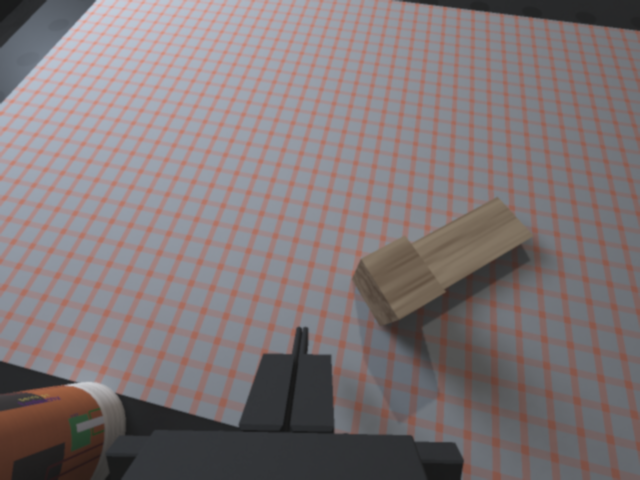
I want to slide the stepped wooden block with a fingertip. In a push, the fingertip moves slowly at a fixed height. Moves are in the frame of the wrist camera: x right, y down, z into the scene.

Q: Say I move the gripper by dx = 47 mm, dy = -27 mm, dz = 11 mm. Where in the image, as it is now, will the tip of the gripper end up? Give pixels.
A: (386, 280)

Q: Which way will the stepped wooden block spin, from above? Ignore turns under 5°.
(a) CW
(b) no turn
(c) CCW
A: b

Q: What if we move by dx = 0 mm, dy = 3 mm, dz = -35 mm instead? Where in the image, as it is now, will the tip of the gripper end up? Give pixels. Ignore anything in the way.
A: (296, 374)

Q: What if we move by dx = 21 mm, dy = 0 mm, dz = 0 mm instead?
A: (342, 335)

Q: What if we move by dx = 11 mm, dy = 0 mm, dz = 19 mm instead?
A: (322, 323)

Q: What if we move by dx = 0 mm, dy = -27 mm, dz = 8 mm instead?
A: (303, 282)

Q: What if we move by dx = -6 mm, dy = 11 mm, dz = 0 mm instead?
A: (291, 356)

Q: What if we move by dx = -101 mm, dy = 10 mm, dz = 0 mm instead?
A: (112, 354)

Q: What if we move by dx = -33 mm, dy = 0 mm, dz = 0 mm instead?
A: (239, 335)
